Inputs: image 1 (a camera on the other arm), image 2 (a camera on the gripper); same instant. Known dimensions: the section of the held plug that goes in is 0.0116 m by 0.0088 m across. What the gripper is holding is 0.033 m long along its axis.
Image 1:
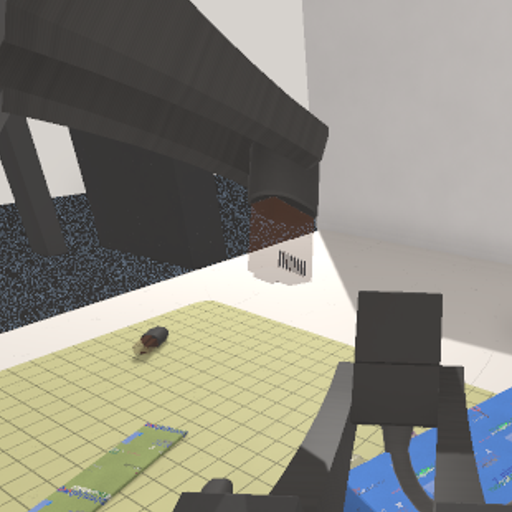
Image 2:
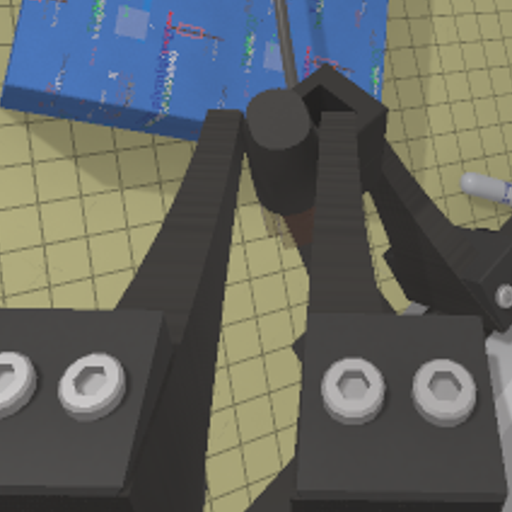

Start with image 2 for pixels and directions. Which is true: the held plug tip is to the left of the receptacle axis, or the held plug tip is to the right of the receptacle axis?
Left
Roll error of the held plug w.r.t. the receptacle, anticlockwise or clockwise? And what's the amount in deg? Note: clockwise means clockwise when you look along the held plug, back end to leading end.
Clockwise, 28°
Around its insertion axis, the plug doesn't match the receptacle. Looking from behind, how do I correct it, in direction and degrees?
Counter-clockwise by 28°
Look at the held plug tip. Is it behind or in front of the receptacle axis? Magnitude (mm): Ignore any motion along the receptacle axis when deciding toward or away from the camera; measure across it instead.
In front, 28 mm
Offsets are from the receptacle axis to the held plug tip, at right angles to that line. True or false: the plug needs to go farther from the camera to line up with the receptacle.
True
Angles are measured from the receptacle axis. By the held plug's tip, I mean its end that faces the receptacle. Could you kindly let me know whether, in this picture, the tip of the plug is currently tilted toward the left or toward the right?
The tip is tilted toward the right.
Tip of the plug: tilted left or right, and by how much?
Right by 2°
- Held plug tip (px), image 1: (280, 276)
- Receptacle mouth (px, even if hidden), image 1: (403, 302)
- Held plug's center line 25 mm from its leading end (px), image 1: (285, 167)
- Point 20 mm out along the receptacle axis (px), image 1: (407, 224)
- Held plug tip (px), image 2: (293, 219)
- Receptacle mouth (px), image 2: (327, 106)
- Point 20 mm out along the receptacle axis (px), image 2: (328, 44)
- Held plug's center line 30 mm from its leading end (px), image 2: (279, 129)
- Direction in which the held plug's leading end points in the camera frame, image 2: [0.01, 0.63, 0.78]
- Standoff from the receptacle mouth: 1 mm
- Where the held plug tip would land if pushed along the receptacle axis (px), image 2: (293, 221)
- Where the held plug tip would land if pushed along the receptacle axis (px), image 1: (280, 280)
